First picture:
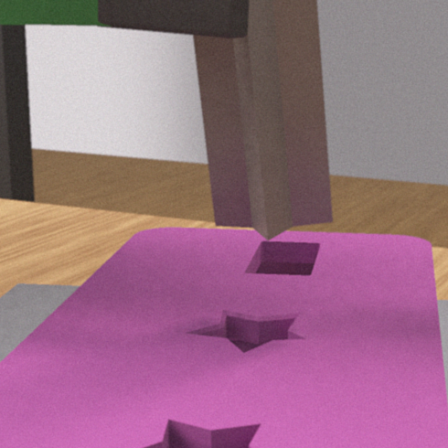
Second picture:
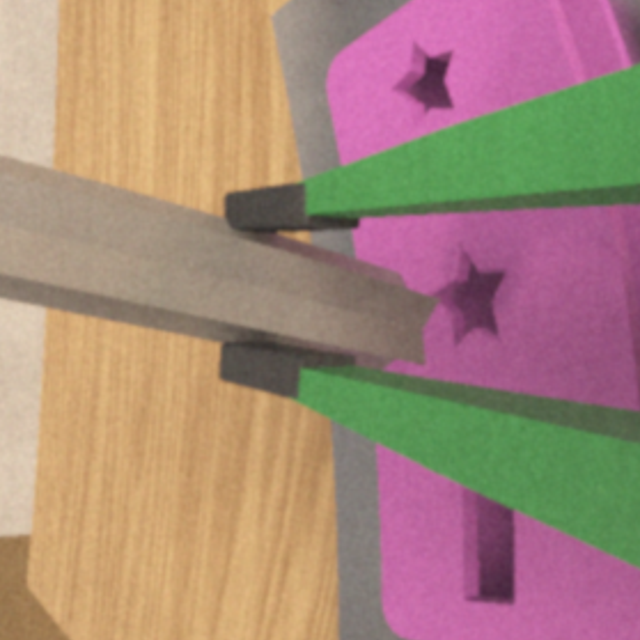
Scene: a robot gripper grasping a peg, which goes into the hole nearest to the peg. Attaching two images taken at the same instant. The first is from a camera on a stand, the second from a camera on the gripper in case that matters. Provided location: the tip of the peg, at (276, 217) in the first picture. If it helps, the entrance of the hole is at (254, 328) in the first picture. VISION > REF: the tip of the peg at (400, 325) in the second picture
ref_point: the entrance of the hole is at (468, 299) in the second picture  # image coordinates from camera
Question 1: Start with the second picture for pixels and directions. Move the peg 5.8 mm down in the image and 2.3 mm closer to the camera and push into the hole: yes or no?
No. That move goes the wrong way. Swing the peg's tail end 9.5° down in the image and 2.5° farther from the camera, pivoting on its leading end. Move the peg 5.8 mm up in the image and 2.3 mm closer to the camera. Then slide it straight in.
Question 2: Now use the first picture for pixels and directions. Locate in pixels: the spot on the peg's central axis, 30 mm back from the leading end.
(261, 61)
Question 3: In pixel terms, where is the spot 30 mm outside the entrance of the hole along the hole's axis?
(254, 174)
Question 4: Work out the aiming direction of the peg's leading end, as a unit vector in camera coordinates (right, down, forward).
[0.07, 0.92, 0.39]
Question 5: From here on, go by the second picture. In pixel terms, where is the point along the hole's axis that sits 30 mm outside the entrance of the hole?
(379, 297)
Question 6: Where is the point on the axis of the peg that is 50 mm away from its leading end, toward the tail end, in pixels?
(219, 279)
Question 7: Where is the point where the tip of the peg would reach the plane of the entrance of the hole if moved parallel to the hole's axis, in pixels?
(460, 325)
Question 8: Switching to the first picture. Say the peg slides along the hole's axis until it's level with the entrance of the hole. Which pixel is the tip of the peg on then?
(275, 320)
